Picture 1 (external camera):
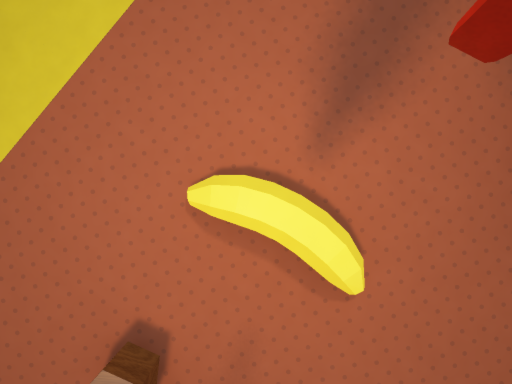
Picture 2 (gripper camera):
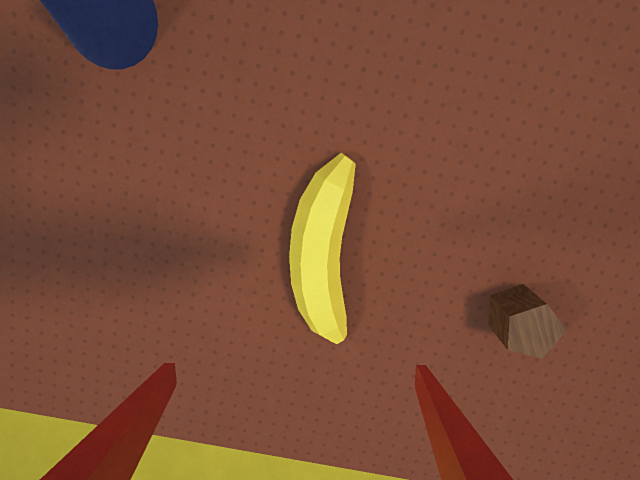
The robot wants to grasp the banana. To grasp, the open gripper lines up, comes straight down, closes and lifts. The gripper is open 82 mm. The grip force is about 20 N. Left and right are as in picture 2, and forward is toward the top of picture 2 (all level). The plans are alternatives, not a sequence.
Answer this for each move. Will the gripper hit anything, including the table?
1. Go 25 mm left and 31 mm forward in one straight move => No.
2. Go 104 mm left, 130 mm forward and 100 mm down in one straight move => No.
